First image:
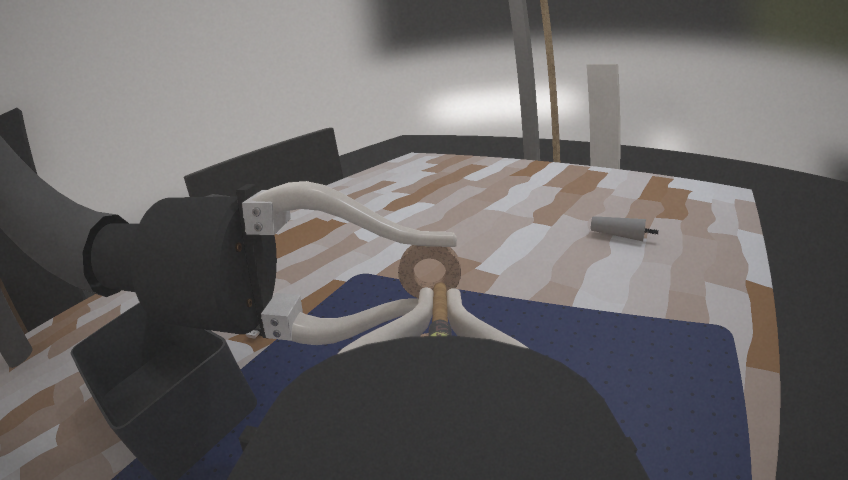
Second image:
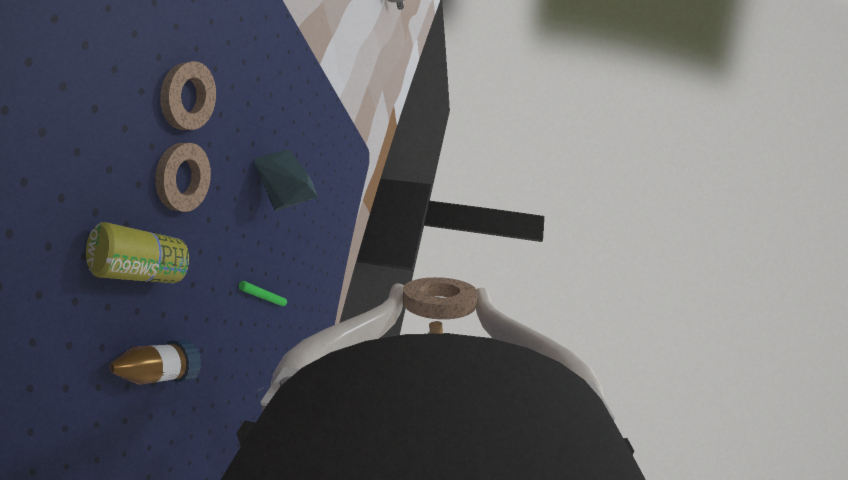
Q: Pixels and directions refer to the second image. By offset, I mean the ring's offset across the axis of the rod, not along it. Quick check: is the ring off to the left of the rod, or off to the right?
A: It's off to the right.
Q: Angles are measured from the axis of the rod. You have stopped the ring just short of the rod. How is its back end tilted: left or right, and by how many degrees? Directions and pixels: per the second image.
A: Right, 8°
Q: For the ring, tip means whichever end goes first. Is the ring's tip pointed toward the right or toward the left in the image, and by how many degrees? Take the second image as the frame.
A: Toward the left, 8°
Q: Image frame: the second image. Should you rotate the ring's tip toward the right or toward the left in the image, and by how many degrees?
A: Toward the right, 8°
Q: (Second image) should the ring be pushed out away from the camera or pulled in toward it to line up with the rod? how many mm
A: pushed out away from the camera, 5.8 mm
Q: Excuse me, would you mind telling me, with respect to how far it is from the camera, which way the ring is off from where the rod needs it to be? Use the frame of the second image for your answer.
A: Too near the camera
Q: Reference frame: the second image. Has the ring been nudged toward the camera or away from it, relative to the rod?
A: Toward it
